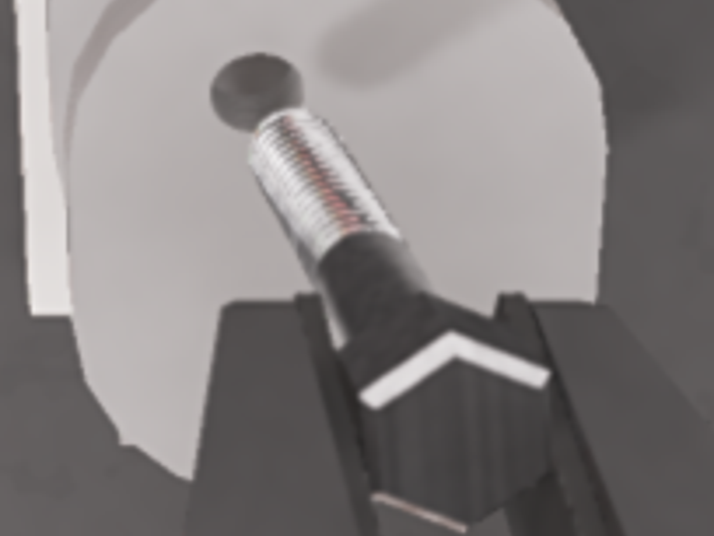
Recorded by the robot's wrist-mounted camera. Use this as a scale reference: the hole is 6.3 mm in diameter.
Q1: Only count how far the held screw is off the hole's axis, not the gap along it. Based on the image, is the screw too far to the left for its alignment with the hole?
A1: No

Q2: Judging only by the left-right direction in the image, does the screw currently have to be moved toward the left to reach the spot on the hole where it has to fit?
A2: Yes

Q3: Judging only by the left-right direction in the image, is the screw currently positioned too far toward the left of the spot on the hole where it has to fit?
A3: No

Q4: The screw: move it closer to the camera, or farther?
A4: Closer

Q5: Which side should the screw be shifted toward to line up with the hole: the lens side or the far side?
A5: the lens side

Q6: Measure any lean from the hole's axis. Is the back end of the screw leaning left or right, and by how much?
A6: Right, 7°

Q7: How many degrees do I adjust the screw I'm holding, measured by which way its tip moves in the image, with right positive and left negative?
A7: 7°

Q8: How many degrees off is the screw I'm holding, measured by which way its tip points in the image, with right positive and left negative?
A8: -7°

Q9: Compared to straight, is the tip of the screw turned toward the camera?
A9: No

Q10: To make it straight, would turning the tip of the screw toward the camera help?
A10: Yes
